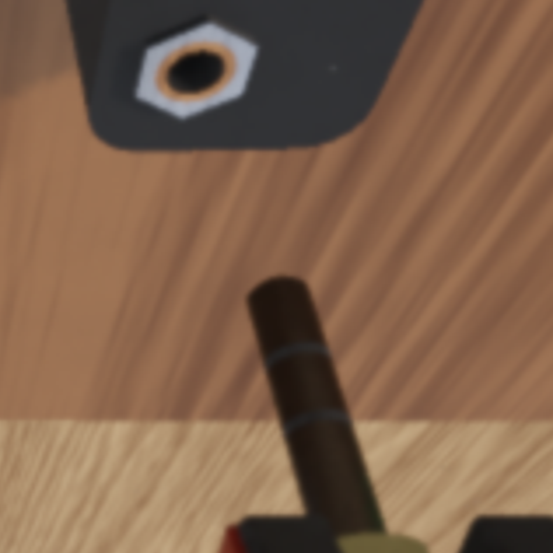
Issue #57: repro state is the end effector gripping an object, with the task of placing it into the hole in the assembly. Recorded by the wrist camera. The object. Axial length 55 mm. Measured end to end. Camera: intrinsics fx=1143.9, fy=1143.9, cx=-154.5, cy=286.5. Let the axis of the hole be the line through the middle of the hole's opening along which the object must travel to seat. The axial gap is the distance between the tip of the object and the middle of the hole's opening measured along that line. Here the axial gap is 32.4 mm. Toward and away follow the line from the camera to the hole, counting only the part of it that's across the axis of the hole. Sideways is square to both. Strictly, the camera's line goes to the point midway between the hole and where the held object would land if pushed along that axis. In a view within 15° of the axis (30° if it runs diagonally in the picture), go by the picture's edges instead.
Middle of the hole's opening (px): (195, 72)
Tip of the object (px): (275, 288)
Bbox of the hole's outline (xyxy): [165, 49, 226, 94]
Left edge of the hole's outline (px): (165, 82)
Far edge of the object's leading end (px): (278, 300)
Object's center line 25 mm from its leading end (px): (341, 510)
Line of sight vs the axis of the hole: 44°
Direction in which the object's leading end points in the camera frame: [0.00, -0.79, 0.61]
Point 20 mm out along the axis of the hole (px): (230, 196)
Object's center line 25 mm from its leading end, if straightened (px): (341, 510)
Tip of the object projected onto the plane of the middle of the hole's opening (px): (212, 75)
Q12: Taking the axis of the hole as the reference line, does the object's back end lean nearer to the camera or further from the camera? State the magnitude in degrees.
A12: 0°
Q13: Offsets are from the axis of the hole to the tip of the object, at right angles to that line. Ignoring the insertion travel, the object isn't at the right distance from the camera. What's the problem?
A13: It's too far from the camera.
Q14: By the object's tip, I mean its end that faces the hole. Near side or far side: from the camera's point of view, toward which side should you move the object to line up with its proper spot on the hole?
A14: Near side
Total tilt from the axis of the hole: 0°
